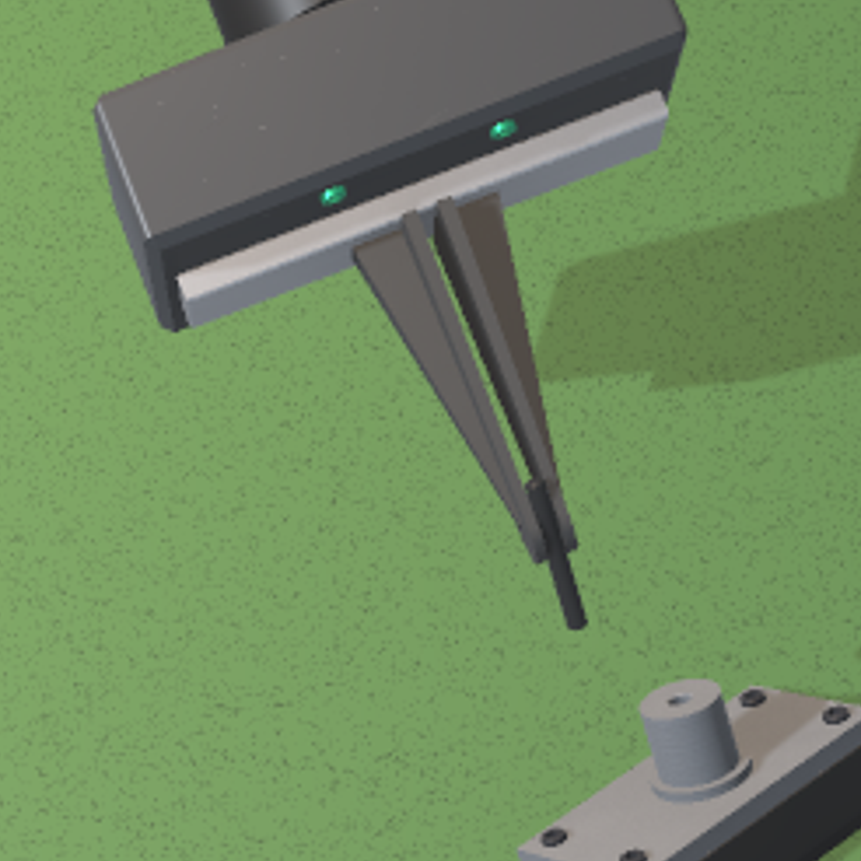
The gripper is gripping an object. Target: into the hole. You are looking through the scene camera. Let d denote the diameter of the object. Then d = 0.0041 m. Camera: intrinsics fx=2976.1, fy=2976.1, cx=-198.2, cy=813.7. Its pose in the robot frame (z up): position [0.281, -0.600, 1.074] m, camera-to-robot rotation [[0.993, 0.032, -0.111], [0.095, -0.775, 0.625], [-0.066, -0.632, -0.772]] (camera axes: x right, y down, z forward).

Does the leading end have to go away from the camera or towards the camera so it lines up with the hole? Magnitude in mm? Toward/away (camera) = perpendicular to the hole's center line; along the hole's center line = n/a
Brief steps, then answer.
Leading end at x=578, y=627, hole at x=679, y=698
Gap along the axis ≈ 23.0 mm
Pushed straight in, it lands at x=608, y=728
Its miss has a component of 8.9 px towards the camera
Scale that way ≈ 2.22 px/mm
Offset = 8.9 / 2.22 = 4.0 mm
Answer: 4.0 mm away
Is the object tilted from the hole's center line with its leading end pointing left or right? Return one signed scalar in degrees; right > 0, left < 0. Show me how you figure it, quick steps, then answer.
Leading end at x=578, y=627
30 mm back along its center line: x=537, y=491
If it were straight, that would be at x=537, y=491
The difference has a component of 0.0 px left
At about 5.39 px/mm, that's 0.0 / 5.39 = 0.0 mm
Its tail end leans asin(0.0 / 30) = 0° that way
Answer: 0
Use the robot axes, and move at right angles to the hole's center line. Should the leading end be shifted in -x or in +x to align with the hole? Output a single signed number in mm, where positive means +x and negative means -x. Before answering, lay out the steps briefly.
Move right ≈ 14.5 mm, along [0.94, 0.13, 0.32]
Move away from the camera ≈ 4.0 mm, along [0.01, 0.91, -0.40]
x: 14.5 × 0.94 + 4.0 × 0.01 = 13.7 mm
Answer: 13.7
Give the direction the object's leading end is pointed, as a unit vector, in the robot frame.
[0.35, -0.38, -0.86]
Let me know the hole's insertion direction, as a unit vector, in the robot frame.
[0.35, -0.38, -0.86]
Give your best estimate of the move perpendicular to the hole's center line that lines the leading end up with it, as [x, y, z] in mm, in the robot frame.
[13.7, 5.5, 3.1]
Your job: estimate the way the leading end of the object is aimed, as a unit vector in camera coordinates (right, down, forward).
[0.36, 0.85, 0.38]
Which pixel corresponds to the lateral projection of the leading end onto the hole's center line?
x=650, y=597
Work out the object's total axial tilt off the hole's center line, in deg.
0
